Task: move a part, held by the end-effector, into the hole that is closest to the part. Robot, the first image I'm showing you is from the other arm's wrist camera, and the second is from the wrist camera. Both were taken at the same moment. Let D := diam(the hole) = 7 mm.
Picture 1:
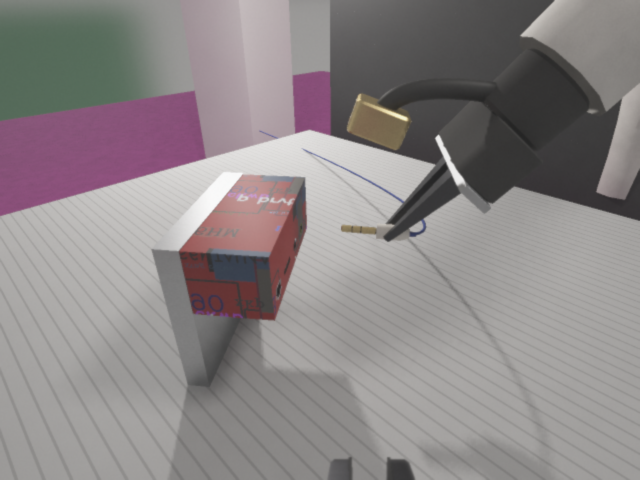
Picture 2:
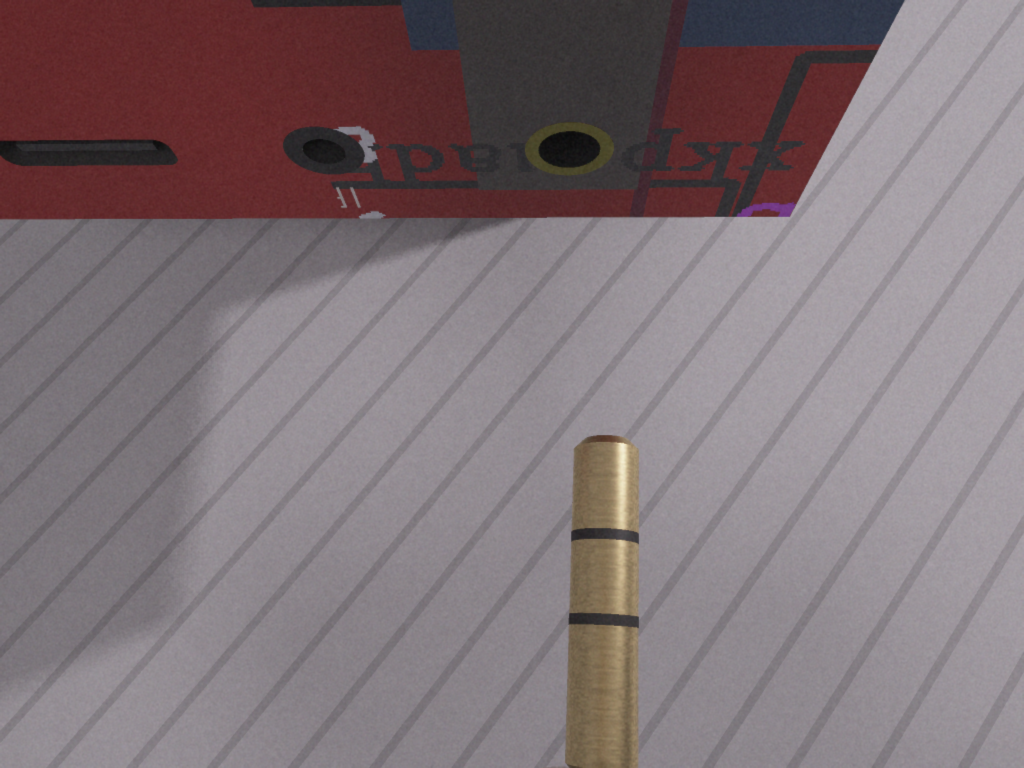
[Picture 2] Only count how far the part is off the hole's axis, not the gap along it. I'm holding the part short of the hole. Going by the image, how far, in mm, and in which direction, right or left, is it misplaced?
3.6 mm, right

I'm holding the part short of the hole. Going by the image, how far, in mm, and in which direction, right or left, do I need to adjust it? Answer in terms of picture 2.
3.6 mm, left

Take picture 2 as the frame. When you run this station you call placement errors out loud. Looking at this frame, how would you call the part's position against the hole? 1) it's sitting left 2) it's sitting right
2

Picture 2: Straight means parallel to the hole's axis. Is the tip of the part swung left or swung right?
It's swung right.

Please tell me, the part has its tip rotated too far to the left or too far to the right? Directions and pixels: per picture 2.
Too far to the right.
